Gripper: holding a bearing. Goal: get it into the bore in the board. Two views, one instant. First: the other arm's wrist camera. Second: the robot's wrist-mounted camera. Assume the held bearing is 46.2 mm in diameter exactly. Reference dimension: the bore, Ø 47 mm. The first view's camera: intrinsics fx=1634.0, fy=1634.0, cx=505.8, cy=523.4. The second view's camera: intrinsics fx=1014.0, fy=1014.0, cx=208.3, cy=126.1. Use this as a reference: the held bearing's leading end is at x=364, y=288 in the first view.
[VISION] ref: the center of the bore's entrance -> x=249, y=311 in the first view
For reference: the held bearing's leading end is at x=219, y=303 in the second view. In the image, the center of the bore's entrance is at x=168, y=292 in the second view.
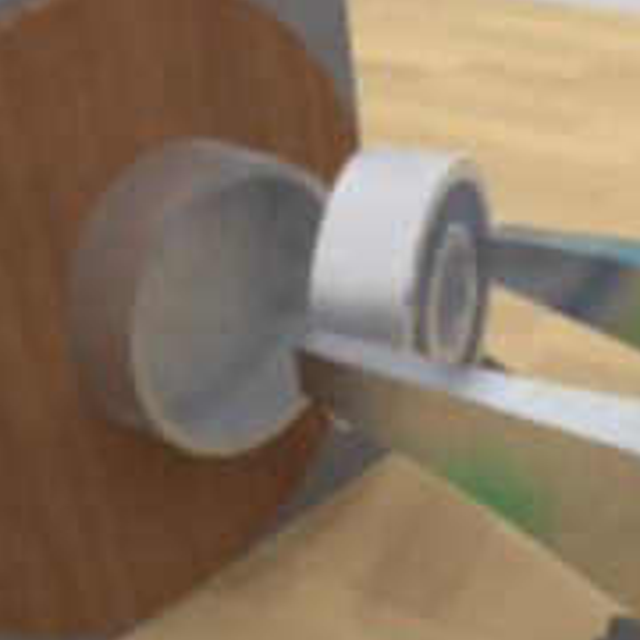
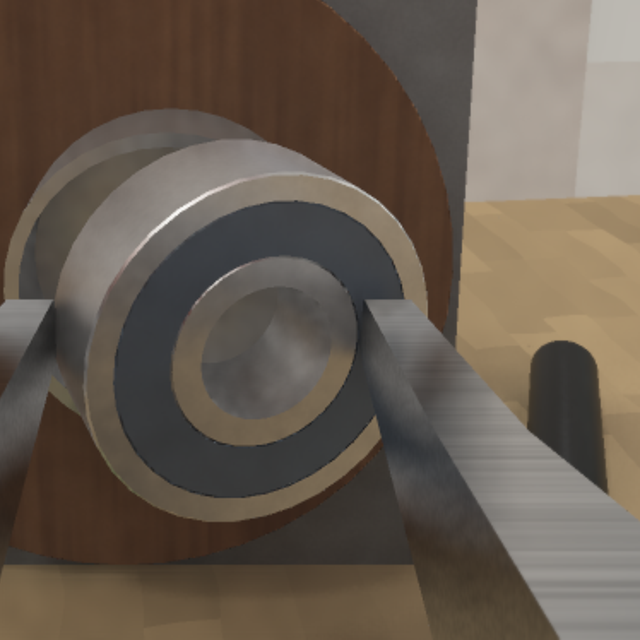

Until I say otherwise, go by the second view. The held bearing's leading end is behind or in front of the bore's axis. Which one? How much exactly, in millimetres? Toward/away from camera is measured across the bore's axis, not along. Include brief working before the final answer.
The second view: leading end at x=219, y=303, bore at x=168, y=292
The first view: leading end at x=364, y=288, bore at x=249, y=311
Let g be the gap along the axis, d the offset away from the second view's camera, and s the offset to the right in the second view
s ≈ 7.5 mm
In the second view it looks 0.9 mm out along the axis: 0.39 g + 0.92 d - 0.05 s = 0.9
In the first view it looks 16.0 mm out along the axis: 0.74 g + 0.41 d + 0.54 s = 16.0
Solving: g = 20.1 mm, d = -7.1 mm
Answer: 7.1 mm in front
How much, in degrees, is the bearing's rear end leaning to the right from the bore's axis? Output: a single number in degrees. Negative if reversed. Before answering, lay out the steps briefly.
Leading end at x=219, y=303
10 mm back along its center line: x=249, y=334
If it were straight, that would be at x=220, y=335
The difference has a component of 29.4 px to the right
At about 7.91 px/mm, that's 29.4 / 7.91 = 3.7 mm
Its rear end leans asin(3.7 / 10) = 22° that way, so its leading end points to the left
Answer: 22
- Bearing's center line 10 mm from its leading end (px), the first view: x=421, y=295
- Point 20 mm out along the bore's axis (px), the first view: x=334, y=344
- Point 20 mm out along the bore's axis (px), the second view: x=162, y=349
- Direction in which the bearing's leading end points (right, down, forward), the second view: [-0.37, -0.24, 0.90]
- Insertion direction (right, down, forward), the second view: [0.00, -0.24, 0.97]
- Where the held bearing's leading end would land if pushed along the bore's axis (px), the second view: x=218, y=250
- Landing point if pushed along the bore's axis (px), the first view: x=276, y=257
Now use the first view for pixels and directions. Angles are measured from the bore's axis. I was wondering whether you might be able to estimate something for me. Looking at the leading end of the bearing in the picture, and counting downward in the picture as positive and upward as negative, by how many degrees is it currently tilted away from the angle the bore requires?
+12°
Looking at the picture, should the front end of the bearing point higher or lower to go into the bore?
higher
